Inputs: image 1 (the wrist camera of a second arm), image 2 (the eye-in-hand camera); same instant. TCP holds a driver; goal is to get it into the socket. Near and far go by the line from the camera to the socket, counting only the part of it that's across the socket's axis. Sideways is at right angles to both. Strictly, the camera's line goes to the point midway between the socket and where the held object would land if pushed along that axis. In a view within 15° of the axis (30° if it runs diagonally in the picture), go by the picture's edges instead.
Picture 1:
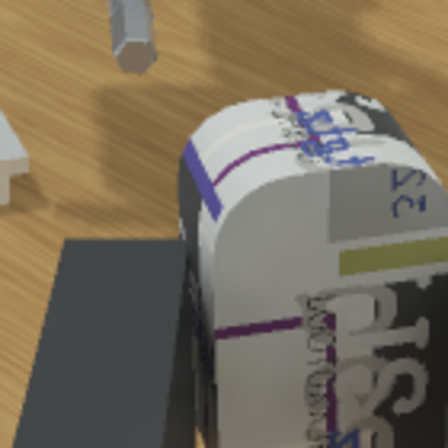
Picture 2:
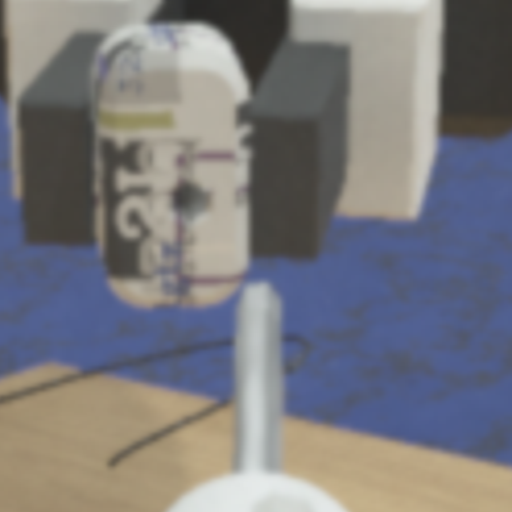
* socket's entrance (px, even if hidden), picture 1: [269, 286]
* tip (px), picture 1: [135, 57]
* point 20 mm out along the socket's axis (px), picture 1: [221, 187]
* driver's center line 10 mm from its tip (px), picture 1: [131, 20]
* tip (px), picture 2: [259, 302]
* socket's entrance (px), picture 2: [189, 202]
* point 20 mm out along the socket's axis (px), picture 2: [205, 249]
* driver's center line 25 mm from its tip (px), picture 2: [258, 371]
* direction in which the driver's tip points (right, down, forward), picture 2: [0.00, -0.51, 0.86]
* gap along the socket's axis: 48.0 mm
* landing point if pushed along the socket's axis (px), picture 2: [214, 182]
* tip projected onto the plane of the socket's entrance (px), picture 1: [231, 267]
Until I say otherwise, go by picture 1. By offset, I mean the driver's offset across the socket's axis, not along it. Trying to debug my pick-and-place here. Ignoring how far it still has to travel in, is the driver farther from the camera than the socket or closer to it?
Closer
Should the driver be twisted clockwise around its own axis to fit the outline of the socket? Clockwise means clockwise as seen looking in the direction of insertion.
no
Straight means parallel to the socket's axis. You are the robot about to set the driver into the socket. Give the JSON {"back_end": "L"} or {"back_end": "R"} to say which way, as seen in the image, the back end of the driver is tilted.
{"back_end": "R"}
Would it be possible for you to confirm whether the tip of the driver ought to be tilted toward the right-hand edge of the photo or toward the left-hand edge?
It ought to be tilted toward the right-hand edge.
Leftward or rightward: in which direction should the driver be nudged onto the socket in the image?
Rightward
